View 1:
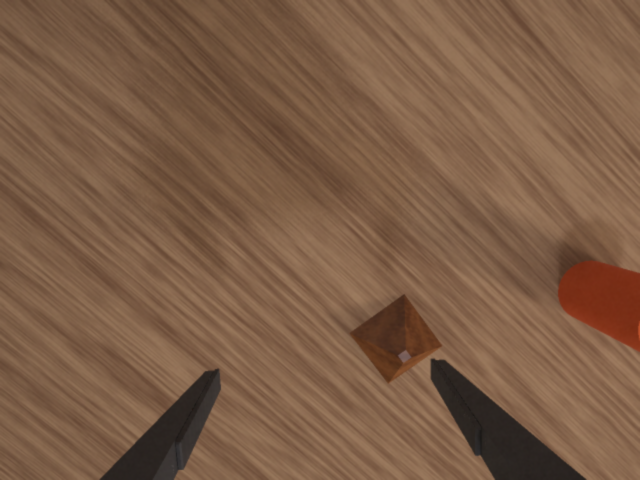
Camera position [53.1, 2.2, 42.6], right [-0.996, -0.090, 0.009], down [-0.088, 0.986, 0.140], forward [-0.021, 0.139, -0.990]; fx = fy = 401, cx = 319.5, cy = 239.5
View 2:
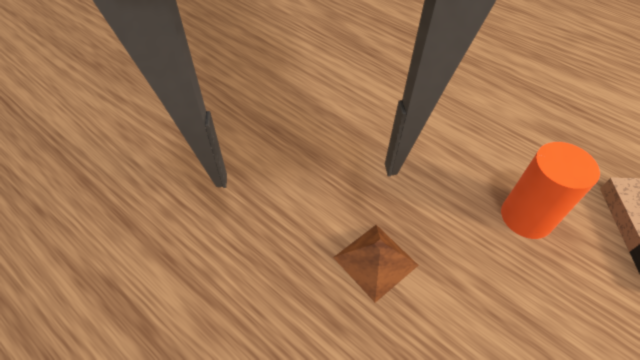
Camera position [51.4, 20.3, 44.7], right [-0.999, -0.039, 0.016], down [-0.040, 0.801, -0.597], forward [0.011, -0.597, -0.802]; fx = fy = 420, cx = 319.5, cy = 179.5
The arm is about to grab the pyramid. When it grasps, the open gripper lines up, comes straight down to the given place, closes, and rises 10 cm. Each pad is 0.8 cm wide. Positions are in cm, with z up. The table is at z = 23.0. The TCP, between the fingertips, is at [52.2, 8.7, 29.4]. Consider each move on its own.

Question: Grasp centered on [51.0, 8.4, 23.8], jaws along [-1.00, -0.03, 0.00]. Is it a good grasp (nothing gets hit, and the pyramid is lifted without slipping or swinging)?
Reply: No

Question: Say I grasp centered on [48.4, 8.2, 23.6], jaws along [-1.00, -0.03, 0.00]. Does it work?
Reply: No.

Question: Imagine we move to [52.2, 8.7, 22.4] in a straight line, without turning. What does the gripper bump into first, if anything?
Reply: The pyramid
